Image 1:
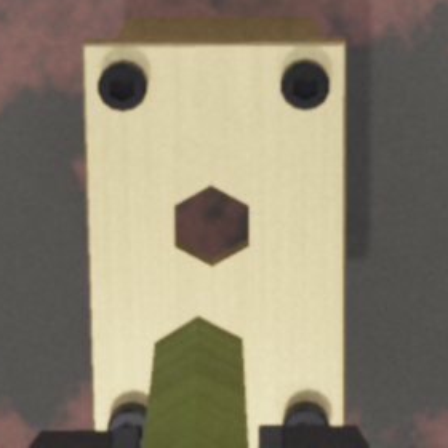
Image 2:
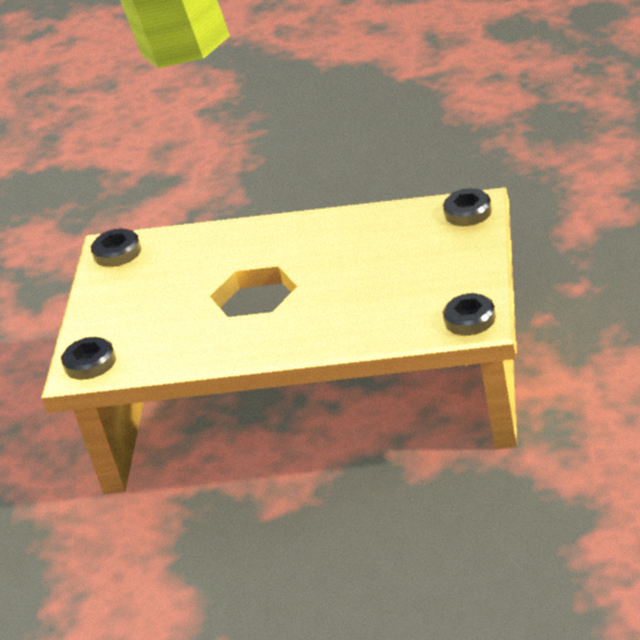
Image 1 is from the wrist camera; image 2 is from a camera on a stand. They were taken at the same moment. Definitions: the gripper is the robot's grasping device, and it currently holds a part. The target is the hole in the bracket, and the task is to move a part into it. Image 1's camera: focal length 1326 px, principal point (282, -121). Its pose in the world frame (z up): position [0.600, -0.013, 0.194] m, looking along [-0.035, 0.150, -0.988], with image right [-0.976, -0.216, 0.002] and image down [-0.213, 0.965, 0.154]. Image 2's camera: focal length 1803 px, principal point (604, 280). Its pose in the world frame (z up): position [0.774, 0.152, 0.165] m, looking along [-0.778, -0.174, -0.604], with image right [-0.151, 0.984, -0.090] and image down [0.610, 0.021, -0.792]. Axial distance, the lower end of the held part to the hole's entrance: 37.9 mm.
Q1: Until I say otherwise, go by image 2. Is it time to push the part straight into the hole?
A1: Not yet. Tilt the part's rear end 5° to the right and 4° nearer to the camera, pivoting on its tip. Move the part 0.7 mm nearer to the camera. Then guide it straight in.
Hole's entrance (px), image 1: (211, 226)
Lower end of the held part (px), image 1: (199, 365)
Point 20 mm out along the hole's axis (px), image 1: (203, 293)
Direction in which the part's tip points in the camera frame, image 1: [-0.05, -0.05, 1.00]
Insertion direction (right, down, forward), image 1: [0.00, -0.15, 0.99]
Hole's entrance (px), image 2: (253, 291)
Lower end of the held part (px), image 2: (185, 45)
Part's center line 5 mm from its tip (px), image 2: (172, 9)
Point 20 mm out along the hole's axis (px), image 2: (221, 168)
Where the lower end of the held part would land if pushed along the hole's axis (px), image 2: (250, 289)
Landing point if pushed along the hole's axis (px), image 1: (215, 222)
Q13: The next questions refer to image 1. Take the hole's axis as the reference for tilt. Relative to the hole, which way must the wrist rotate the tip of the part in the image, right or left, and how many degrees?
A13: Right, 2 degrees
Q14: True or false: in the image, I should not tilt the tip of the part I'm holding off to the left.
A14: True
